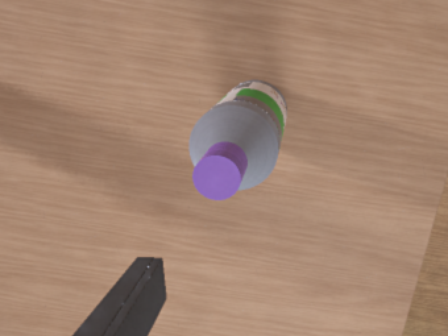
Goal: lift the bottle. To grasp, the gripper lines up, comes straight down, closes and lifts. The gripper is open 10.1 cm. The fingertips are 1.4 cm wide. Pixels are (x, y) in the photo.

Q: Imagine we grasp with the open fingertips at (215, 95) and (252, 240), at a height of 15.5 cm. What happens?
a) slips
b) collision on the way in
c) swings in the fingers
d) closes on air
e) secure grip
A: e
